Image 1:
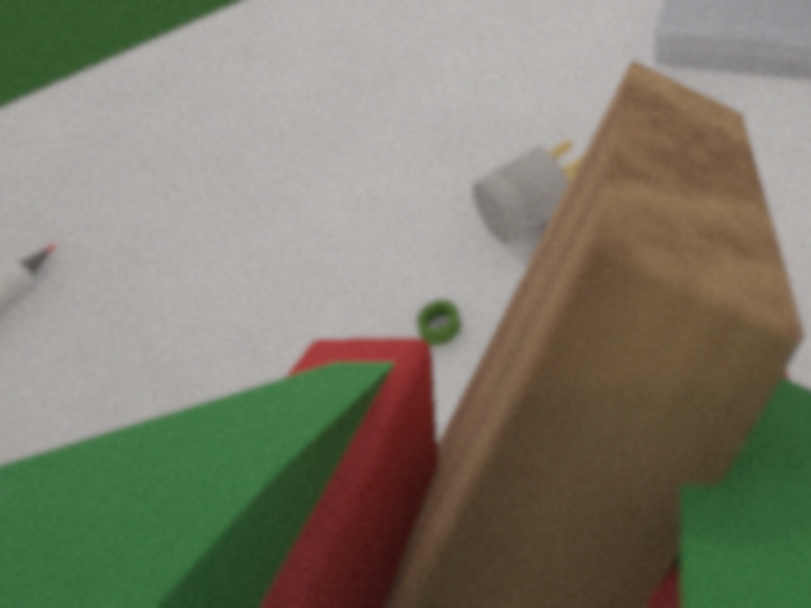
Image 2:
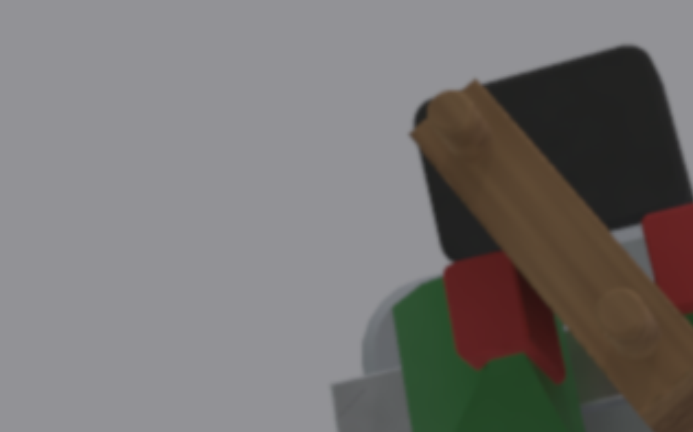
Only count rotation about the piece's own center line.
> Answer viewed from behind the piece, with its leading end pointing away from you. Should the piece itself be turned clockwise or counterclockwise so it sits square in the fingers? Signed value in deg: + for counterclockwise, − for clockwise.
+27

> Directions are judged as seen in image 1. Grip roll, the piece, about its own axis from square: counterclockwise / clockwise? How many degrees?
27° clockwise

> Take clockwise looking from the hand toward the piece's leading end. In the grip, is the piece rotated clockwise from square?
Yes
